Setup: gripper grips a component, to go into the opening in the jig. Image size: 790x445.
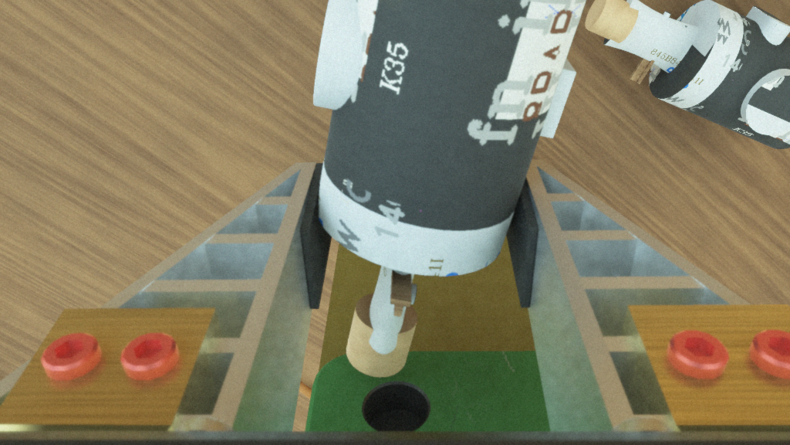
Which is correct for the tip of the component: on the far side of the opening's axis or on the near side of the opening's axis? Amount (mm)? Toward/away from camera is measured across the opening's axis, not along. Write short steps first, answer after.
Tip at (375, 356), opening at (396, 406)
Gap along the axis ≈ 6.0 mm
Pushed straight in, it lands at (377, 378)
Its miss has a component of 29.2 px to the far side
Scale that way ≈ 4.05 px/mm
Offset = 29.2 / 4.05 = 7.2 mm
Final answer: 7.2 mm to the far side

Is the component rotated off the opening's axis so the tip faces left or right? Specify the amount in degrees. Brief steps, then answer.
Tip at (375, 356)
50 mm back along its center line: (437, 110)
If it were straight, that would be at (360, 111)
The difference has a component of 77.9 px right
At about 6.69 px/mm, that's 77.9 / 6.69 = 11.6 mm
Its rear end leans asin(11.6 / 50) = 13° that way, so its tip points left
Final answer: 13 degrees left

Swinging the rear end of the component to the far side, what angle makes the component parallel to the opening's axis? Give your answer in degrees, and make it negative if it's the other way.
-2

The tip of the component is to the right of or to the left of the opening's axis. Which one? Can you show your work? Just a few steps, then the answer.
Tip at (375, 356), opening at (396, 406)
Gap along the axis ≈ 6.0 mm
Pushed straight in, it lands at (377, 378)
Its miss has a component of 17.7 px left
Scale that way ≈ 5.28 px/mm
Offset = 17.7 / 5.28 = 3.4 mm
Final answer: Left

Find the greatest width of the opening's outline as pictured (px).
64

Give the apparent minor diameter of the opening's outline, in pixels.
50

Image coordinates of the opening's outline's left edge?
(364, 408)

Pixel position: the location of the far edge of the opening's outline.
(394, 382)

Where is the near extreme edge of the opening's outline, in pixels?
(397, 433)

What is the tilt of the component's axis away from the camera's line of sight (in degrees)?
49

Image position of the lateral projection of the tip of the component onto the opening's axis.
(395, 384)

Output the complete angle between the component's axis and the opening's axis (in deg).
14
